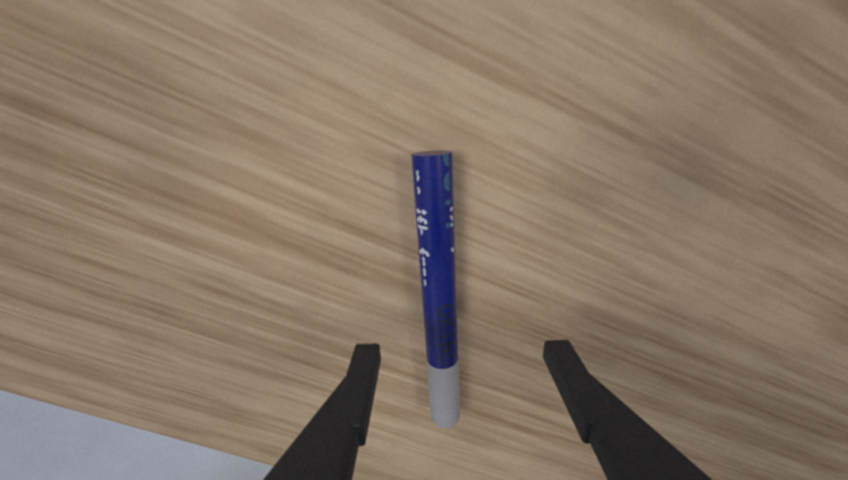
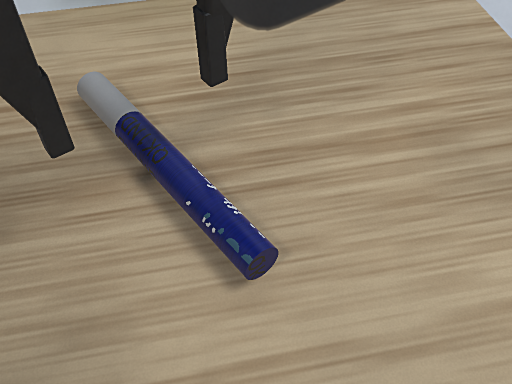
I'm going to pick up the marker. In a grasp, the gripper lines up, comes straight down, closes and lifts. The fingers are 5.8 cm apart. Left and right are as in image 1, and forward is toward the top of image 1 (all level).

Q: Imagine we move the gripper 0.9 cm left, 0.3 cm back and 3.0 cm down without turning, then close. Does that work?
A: No

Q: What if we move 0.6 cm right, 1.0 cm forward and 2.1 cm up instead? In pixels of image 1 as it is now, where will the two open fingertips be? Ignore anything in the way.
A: [388, 374] and [592, 370]

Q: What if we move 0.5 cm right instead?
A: [395, 351] and [557, 349]
